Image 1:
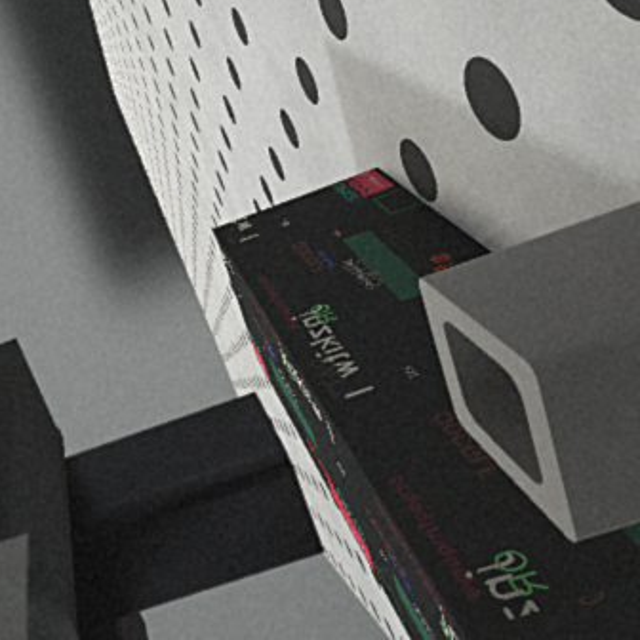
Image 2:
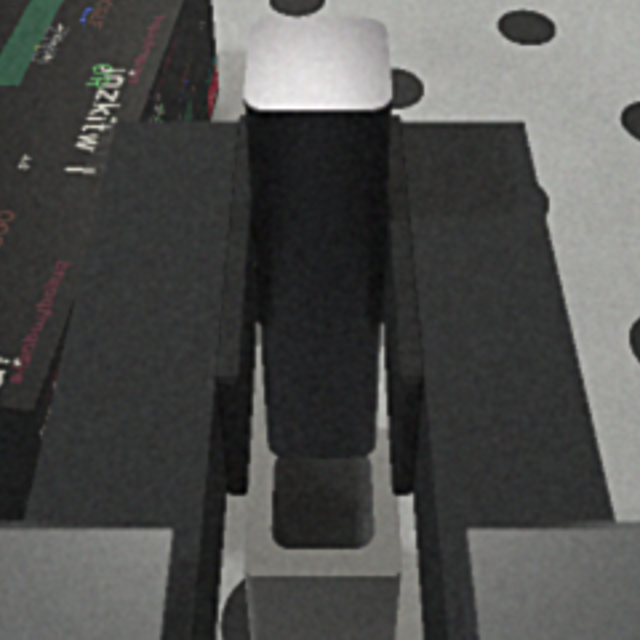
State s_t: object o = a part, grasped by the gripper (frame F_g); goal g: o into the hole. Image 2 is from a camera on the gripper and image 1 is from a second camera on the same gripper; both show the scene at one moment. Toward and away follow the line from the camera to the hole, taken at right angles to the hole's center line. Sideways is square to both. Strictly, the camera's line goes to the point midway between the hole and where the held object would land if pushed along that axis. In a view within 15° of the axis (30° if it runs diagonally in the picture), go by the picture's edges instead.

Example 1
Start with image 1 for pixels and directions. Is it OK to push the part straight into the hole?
Yes. It's lined up and straight, so push it straight in.
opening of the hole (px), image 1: (489, 398)
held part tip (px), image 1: (288, 467)
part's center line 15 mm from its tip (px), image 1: (135, 518)
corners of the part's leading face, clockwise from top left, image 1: (251, 383), (290, 457), (329, 562), (286, 476)
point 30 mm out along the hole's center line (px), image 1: (173, 504)
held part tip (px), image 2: (321, 407)
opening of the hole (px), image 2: (322, 497)
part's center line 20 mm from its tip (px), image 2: (320, 288)
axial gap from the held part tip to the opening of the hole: 18.9 mm
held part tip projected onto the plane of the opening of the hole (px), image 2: (322, 498)
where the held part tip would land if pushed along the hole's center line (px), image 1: (490, 400)
